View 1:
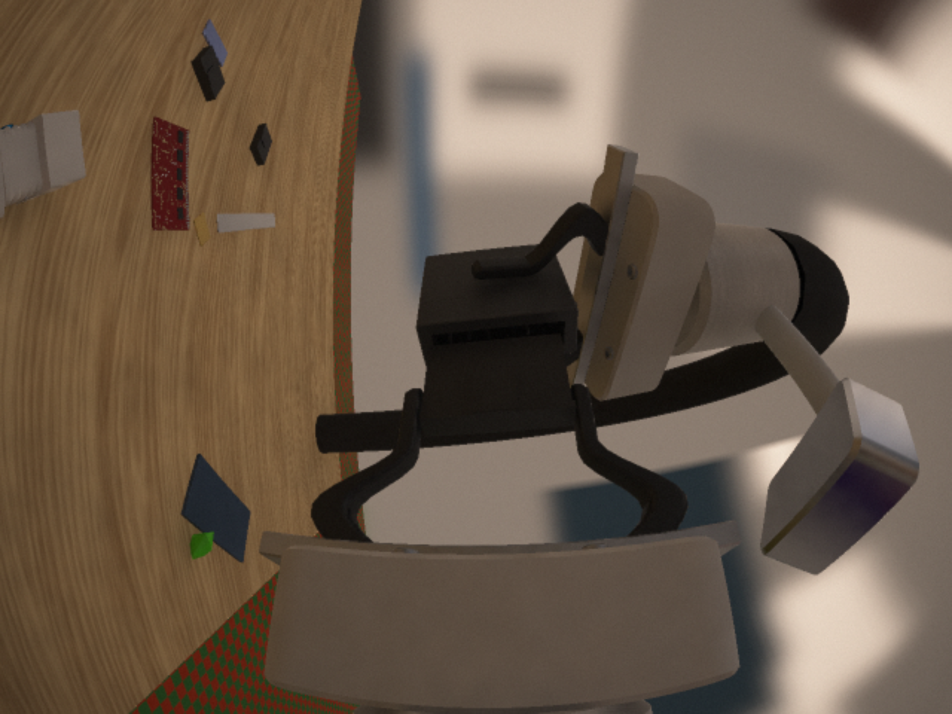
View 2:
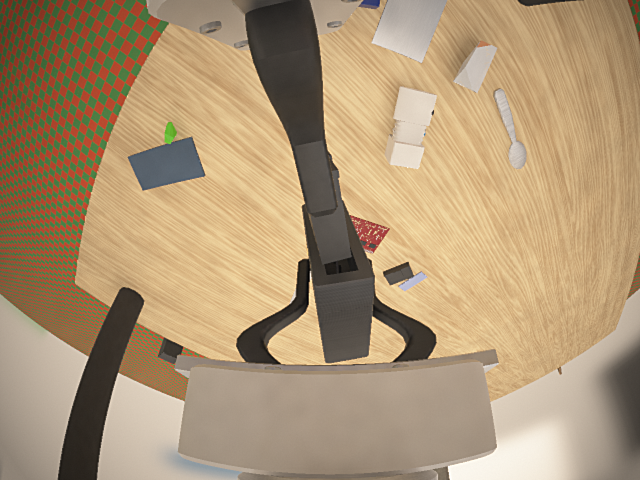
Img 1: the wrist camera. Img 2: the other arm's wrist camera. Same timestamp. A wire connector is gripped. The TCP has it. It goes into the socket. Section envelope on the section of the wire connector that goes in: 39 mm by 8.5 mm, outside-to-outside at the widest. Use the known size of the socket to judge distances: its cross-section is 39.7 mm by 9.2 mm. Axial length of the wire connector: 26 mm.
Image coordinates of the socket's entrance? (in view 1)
(499, 339)
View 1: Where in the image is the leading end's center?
(495, 348)
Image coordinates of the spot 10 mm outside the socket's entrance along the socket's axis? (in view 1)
(502, 362)
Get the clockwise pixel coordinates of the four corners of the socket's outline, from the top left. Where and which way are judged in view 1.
(431, 335), (565, 320), (564, 344), (436, 358)
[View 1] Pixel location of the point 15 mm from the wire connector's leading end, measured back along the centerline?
(496, 388)
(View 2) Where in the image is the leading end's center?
(325, 228)
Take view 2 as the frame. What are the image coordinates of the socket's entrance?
(331, 233)
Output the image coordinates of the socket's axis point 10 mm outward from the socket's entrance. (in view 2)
(329, 207)
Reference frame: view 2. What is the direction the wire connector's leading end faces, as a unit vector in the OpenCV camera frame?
[0.18, 0.82, 0.54]
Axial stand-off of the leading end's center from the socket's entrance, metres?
0.002 m
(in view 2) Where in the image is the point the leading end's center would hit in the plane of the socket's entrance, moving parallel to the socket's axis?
(325, 232)
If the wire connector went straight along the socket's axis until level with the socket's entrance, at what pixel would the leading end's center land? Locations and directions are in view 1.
(495, 345)
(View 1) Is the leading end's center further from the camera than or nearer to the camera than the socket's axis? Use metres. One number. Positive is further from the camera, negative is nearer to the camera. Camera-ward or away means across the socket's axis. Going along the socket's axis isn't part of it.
0.002
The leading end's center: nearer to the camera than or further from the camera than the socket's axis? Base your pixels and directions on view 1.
Further
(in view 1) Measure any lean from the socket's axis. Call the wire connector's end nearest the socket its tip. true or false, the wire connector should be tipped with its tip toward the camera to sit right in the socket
false
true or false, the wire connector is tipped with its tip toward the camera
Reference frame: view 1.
true
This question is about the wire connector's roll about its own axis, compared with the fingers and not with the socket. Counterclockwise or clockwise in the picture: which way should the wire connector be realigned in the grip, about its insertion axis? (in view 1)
clockwise
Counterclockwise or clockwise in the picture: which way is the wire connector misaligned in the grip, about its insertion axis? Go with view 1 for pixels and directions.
counterclockwise
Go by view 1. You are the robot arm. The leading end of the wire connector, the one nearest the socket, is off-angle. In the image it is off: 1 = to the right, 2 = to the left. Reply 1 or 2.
1
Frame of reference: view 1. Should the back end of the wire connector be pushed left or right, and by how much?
Right, 3°
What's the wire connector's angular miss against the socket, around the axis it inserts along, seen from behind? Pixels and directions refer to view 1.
2 degrees counterclockwise
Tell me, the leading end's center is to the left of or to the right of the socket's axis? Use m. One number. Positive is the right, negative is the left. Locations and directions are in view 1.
-0.001
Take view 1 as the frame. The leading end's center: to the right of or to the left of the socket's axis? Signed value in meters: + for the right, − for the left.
-0.001
